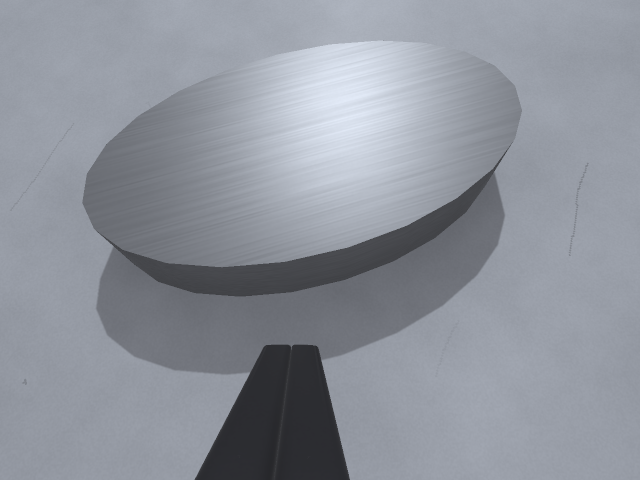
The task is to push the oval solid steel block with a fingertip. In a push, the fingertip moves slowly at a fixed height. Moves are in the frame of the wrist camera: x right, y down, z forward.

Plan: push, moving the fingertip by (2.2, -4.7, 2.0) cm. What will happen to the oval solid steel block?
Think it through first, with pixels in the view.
The push goes from (291, 349) to (366, 185).
In the view, it goes mostly up.
The center of mass is at (311, 166). Projected to the push's height, it's at (310, 149).
The push's line passes right of the center of mass.
Pushing up, right of the center of mass, turns it counterclockwise.
Answer: It slides, and turns counterclockwise by about 15° (seen from above).

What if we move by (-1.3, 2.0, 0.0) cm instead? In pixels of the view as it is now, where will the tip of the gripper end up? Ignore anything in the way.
(244, 422)
